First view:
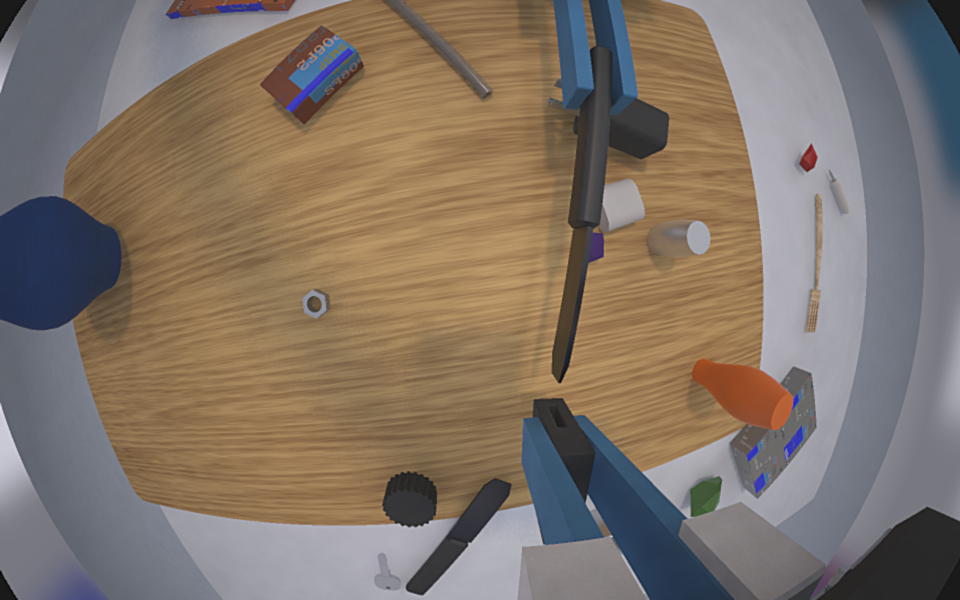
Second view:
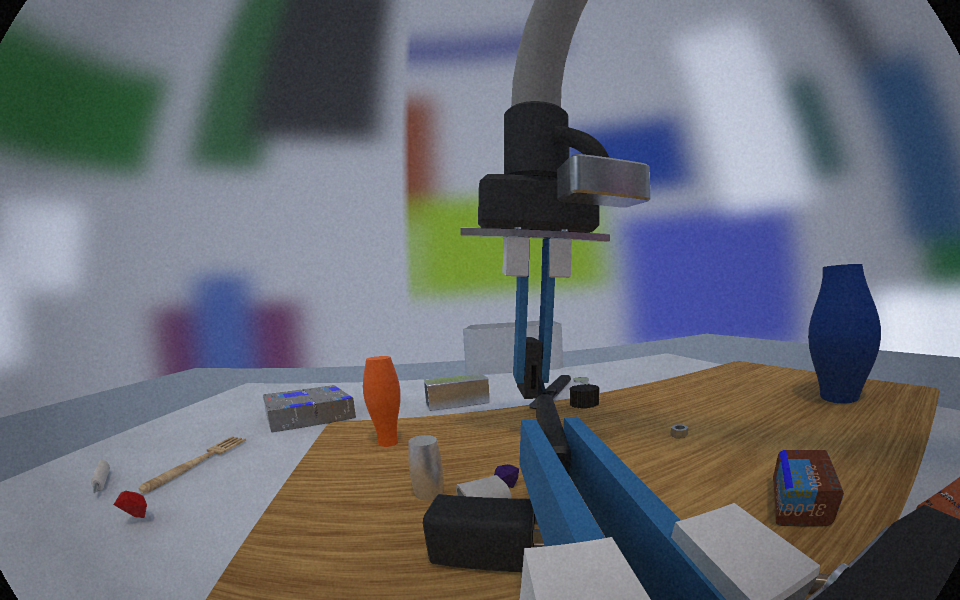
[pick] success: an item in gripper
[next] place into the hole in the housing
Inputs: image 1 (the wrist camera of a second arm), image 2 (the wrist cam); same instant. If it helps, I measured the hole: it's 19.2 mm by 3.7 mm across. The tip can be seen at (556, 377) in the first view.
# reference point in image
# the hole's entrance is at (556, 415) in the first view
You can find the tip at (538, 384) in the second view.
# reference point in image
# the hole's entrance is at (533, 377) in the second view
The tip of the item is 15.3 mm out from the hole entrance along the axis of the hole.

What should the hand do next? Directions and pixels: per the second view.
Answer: Tilt the item's tail end 8.1 degrees to the right, pivoting on its tip. Move the item 1 mm to the left and 2 mm toward the top of the picture. Then push it straight in.

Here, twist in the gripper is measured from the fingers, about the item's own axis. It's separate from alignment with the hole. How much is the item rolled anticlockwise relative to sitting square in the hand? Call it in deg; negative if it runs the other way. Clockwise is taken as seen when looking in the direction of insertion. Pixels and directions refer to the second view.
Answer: 0.0
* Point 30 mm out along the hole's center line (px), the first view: (562, 342)
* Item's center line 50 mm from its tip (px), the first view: (579, 248)
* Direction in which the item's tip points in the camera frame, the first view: [-0.14, 0.98, 0.15]
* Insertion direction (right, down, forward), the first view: [0.00, 0.99, 0.16]
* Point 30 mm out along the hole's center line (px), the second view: (541, 386)
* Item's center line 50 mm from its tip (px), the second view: (543, 403)
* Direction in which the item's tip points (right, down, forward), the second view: [0.13, 0.00, 0.99]
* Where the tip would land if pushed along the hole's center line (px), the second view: (535, 380)
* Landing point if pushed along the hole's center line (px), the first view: (553, 412)
